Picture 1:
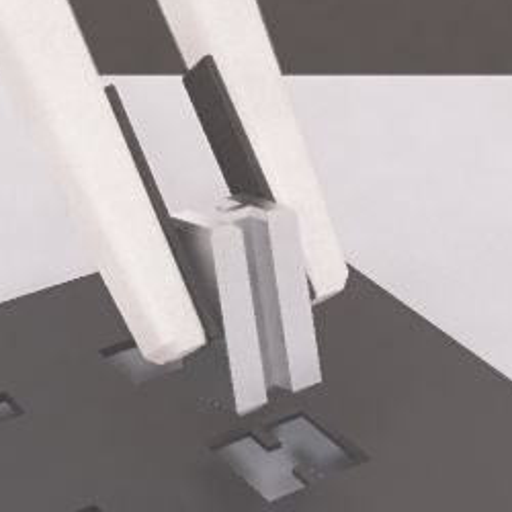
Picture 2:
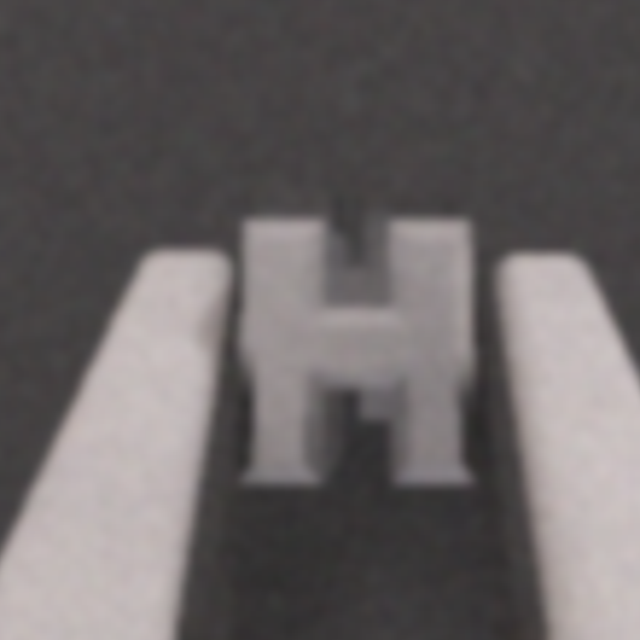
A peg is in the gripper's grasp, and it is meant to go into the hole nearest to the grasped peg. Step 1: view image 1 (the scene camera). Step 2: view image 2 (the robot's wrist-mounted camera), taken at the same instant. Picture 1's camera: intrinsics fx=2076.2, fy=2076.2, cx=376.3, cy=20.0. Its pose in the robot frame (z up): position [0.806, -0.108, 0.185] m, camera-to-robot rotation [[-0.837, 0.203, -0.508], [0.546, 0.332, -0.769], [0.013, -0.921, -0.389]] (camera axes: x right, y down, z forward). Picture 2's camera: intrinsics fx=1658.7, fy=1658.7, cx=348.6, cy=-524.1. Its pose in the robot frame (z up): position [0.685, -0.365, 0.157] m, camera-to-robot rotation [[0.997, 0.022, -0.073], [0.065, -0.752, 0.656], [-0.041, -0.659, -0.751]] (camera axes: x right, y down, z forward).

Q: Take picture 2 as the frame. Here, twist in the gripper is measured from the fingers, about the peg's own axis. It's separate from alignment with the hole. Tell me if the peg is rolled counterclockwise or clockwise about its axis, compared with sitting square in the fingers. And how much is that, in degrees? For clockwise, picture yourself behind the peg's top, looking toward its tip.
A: 1° counterclockwise
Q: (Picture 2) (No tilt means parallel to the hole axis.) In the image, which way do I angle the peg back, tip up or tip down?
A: Tip down
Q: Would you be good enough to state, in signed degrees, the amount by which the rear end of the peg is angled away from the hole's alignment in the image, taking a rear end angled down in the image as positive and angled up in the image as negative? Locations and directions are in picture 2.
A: +14°
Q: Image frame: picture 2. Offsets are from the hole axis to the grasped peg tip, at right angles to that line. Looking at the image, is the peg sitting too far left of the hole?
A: No
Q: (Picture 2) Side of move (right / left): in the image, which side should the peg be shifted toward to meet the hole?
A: Left
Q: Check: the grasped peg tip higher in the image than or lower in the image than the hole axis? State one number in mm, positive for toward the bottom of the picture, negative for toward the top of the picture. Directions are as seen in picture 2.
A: 4.9
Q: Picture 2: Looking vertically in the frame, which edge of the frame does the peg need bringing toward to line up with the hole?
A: The top edge
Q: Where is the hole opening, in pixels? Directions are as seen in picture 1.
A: (286, 450)
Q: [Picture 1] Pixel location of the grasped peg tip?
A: (254, 392)
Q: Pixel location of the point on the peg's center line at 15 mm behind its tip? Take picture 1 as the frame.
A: (239, 294)
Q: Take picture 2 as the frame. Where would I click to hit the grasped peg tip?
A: (372, 341)
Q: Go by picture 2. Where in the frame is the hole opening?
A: (347, 303)
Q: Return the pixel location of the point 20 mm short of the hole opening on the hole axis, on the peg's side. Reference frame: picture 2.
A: (335, 225)
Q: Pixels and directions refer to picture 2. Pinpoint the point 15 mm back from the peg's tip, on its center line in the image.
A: (364, 345)
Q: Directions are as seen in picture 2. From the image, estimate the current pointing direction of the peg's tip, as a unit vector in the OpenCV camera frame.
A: [0.05, 0.45, 0.89]
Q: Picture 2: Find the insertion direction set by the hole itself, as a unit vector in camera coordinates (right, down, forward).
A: [0.04, 0.66, 0.75]
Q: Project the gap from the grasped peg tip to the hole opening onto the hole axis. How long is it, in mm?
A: 8.2 mm
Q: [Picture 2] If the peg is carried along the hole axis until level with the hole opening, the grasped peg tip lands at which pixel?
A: (375, 369)
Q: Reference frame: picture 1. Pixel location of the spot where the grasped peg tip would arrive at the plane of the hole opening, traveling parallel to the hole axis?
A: (254, 439)
